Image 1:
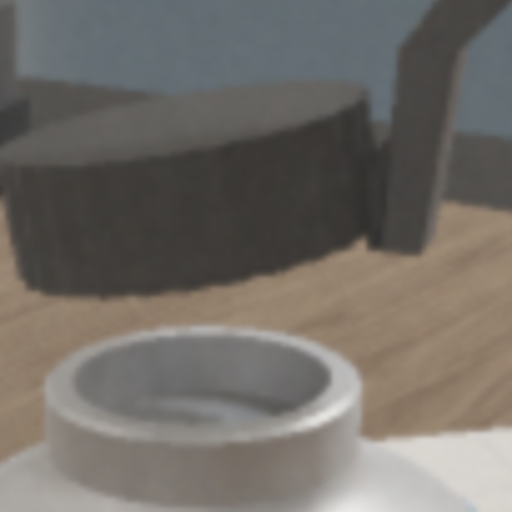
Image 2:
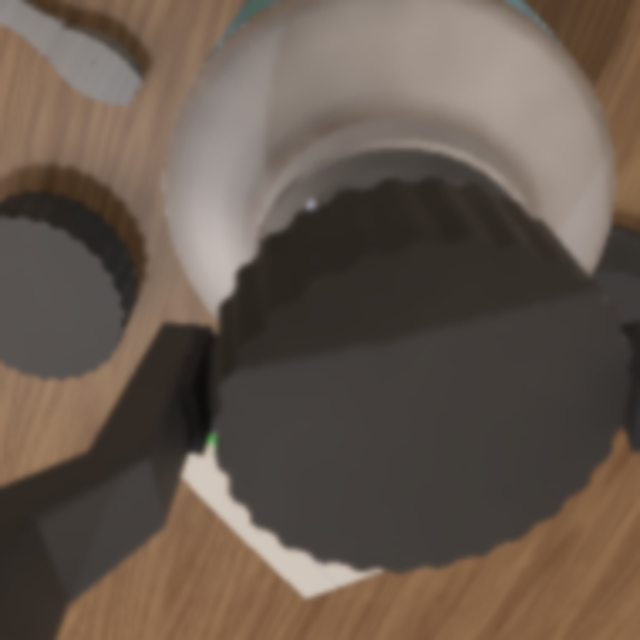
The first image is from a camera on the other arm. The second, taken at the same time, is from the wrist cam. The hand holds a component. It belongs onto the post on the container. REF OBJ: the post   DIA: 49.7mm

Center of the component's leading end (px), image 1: (200, 242)
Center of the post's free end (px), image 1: (201, 376)
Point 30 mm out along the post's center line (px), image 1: (198, 188)
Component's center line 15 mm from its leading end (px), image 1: (183, 145)
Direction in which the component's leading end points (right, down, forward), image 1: [0.17, 0.94, 0.30]
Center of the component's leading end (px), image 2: (403, 351)
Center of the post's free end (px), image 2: (398, 278)
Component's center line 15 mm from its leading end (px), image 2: (426, 412)
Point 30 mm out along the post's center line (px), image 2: (407, 384)
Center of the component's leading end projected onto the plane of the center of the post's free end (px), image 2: (397, 278)
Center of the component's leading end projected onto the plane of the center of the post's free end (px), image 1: (202, 375)

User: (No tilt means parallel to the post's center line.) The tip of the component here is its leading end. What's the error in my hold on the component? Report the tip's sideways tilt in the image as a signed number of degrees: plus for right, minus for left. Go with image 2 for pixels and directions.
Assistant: -9°

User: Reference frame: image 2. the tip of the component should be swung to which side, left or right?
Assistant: right

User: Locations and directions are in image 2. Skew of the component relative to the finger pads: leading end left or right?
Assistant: Left

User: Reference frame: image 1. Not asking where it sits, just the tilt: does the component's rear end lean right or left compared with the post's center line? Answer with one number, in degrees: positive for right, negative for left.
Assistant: -9

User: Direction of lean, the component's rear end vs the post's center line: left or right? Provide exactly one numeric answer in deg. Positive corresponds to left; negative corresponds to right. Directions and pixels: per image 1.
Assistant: 9

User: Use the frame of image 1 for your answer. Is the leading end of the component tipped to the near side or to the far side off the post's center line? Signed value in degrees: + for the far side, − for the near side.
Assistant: -2

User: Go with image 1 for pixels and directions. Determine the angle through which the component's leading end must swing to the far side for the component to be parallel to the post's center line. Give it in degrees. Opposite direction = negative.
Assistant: 2
